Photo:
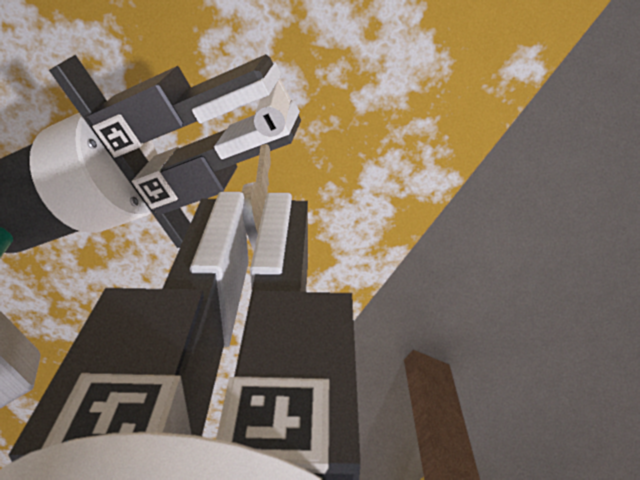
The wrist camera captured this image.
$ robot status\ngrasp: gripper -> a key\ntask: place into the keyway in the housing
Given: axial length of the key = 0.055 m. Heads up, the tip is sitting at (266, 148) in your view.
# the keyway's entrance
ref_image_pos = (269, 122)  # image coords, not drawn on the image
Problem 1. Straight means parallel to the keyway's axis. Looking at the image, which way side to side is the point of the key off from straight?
Left
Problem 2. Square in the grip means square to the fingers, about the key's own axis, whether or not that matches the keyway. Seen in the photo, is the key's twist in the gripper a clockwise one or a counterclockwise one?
It's a counterclockwise twist.
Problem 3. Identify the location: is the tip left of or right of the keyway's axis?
Right
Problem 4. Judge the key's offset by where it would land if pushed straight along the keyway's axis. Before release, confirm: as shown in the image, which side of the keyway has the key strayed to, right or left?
Right
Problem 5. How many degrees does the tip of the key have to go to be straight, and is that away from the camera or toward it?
5°, away from the camera
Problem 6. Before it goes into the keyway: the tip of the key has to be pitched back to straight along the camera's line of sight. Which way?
Away from the lens
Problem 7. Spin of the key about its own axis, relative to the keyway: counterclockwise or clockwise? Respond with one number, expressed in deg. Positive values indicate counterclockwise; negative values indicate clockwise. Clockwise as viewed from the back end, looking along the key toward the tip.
-12
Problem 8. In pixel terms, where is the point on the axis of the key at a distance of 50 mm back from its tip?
(256, 232)
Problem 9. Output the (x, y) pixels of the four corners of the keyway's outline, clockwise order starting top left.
(262, 115), (268, 112), (276, 128), (271, 131)
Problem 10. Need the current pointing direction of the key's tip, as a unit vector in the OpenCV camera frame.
[-0.02, -0.62, 0.78]
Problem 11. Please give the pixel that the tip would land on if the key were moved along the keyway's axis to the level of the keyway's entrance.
(273, 122)
